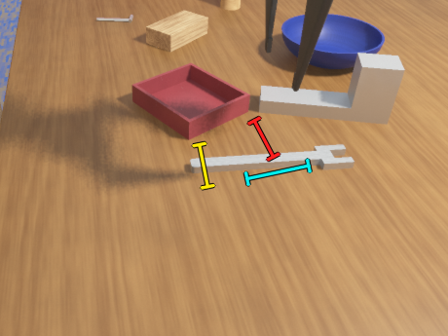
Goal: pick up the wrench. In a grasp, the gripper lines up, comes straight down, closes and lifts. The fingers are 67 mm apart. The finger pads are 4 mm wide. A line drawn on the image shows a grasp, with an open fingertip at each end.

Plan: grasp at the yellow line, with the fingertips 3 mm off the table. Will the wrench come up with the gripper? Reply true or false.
true
